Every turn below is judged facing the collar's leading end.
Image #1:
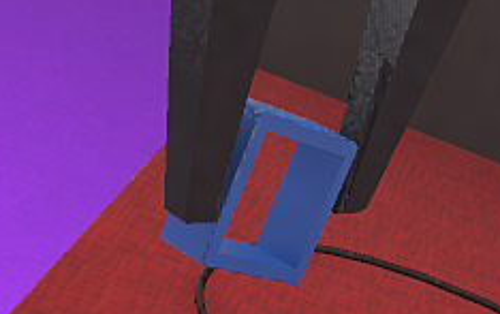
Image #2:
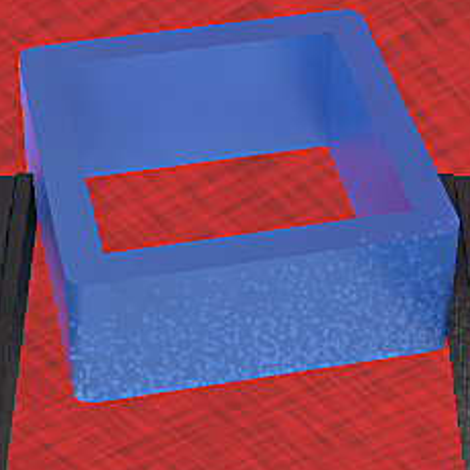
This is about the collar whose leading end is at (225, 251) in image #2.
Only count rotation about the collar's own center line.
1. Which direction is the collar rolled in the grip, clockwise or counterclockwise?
Clockwise
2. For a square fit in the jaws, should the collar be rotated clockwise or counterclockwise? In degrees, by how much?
13 degrees counterclockwise
